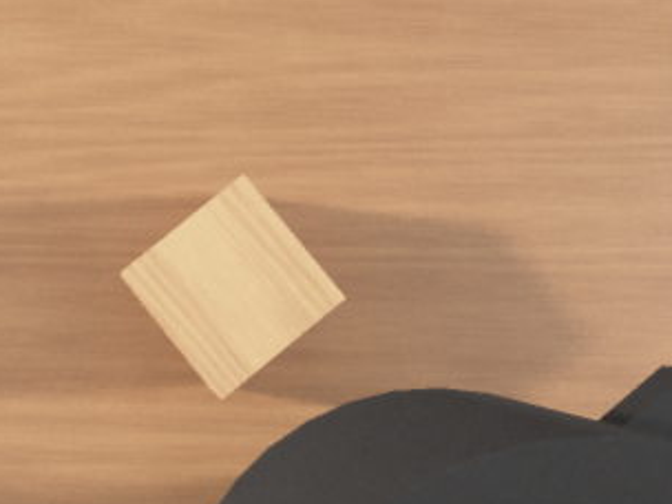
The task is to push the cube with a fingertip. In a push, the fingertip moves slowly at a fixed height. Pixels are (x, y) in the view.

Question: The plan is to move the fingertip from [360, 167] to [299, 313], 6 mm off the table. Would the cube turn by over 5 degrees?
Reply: Yes.
